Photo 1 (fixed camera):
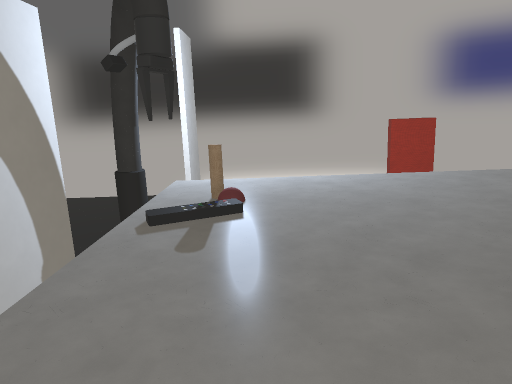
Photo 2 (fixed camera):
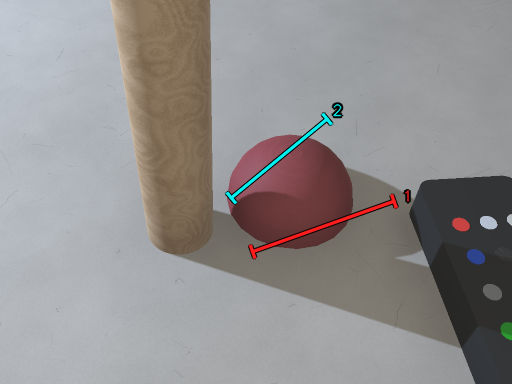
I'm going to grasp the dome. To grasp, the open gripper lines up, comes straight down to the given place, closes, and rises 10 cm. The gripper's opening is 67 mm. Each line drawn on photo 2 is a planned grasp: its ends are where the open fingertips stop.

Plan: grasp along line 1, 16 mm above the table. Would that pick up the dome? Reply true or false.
false
